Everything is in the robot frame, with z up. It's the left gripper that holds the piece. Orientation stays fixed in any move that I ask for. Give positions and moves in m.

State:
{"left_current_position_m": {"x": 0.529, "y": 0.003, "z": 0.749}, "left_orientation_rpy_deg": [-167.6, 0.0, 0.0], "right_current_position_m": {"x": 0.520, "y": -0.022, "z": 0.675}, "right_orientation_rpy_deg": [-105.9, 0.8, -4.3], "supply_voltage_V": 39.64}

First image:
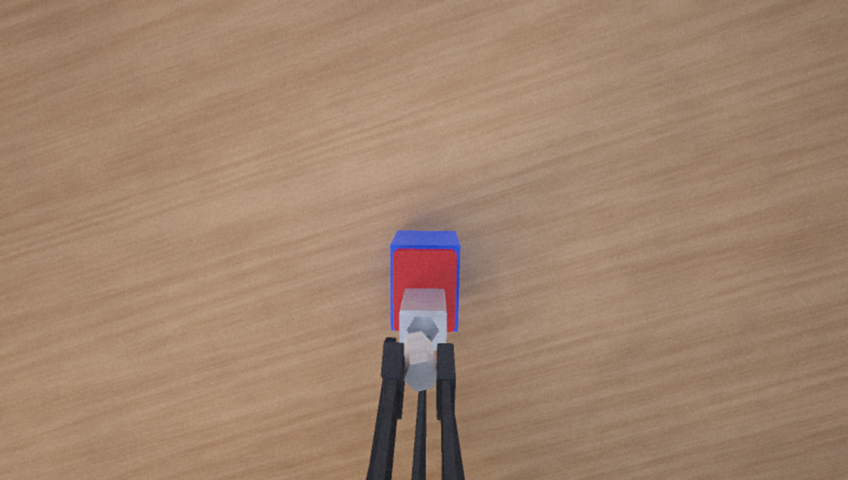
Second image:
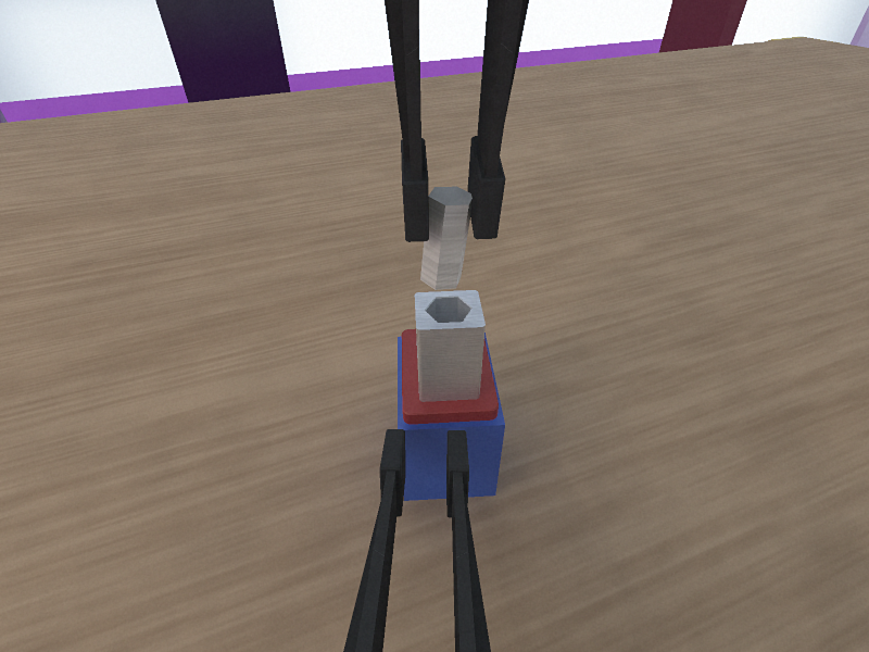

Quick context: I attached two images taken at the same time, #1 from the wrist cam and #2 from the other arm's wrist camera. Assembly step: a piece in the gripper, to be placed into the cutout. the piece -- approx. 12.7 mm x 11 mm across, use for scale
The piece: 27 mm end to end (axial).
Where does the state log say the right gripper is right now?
{"x": 0.520, "y": -0.022, "z": 0.675}
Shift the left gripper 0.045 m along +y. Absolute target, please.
{"x": 0.529, "y": 0.048, "z": 0.749}
